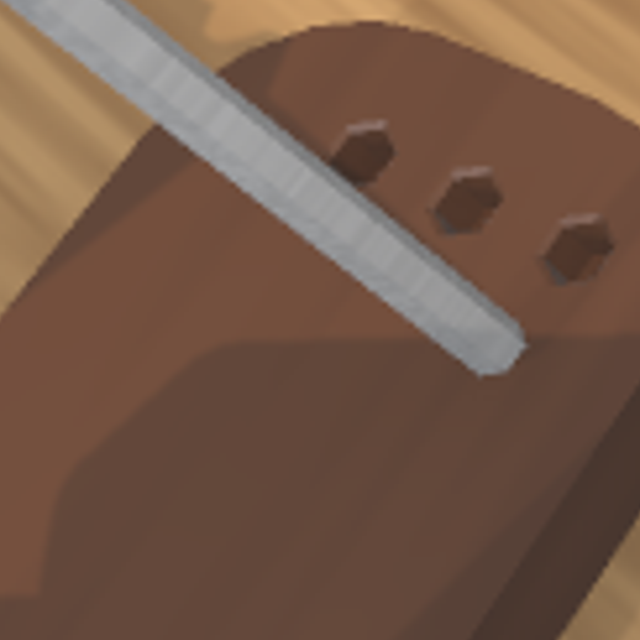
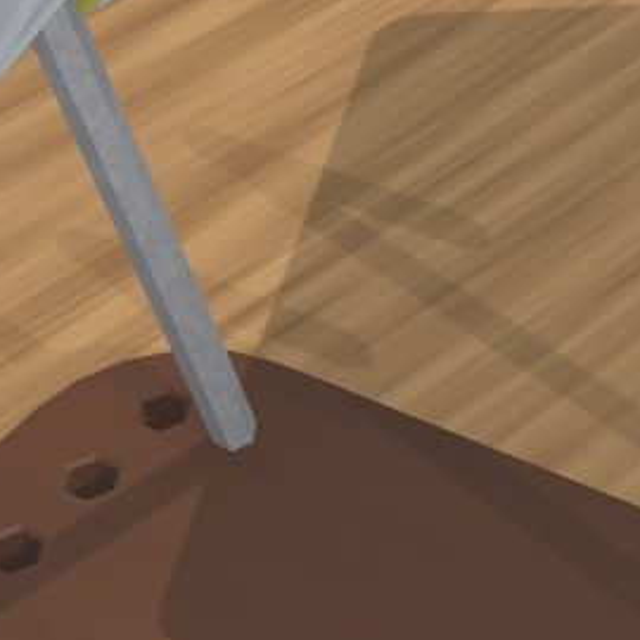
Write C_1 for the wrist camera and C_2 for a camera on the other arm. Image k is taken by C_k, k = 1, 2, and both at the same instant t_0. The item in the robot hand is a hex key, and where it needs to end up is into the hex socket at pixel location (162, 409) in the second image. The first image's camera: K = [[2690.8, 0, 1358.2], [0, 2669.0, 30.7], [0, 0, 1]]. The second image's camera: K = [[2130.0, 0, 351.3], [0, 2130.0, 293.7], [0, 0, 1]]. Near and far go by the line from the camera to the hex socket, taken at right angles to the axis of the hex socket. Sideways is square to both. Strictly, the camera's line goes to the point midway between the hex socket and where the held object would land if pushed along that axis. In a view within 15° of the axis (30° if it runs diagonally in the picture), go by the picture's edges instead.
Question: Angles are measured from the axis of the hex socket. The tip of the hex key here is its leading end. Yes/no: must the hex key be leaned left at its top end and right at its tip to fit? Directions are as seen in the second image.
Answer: no

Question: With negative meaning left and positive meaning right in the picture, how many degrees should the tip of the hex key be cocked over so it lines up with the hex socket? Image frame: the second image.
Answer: -9°

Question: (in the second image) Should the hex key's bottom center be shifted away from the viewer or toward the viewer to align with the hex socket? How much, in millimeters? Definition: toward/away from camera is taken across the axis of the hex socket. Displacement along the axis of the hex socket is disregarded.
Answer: 4.4 mm away

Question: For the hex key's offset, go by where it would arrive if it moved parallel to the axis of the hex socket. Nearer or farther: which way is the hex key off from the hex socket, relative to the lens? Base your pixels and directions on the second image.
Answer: Nearer

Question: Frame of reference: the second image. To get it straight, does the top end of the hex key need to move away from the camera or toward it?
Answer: Away

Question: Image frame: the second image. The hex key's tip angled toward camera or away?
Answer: away

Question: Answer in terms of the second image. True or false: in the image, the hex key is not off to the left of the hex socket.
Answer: True

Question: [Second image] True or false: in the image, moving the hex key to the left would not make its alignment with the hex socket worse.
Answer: True

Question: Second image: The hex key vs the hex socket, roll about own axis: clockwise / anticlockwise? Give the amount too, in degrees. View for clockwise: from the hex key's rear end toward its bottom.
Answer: 2° clockwise

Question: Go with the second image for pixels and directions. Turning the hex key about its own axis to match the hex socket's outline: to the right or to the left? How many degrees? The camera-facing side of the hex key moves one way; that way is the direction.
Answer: 2° right
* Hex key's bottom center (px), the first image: (502, 351)
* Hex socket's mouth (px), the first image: (575, 249)
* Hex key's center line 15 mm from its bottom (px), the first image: (301, 190)
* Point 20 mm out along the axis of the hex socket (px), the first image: (377, 45)
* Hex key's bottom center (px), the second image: (235, 434)
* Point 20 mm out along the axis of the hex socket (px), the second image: (112, 168)
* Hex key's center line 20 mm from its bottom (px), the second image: (147, 233)
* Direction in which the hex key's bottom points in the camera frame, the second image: [0.22, 0.64, 0.74]
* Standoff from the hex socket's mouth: 0.4 mm
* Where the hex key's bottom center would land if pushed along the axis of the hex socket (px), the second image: (236, 438)
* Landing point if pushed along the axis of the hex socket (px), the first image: (505, 355)

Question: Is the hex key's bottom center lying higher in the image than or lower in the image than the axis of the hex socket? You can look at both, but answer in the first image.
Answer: Lower
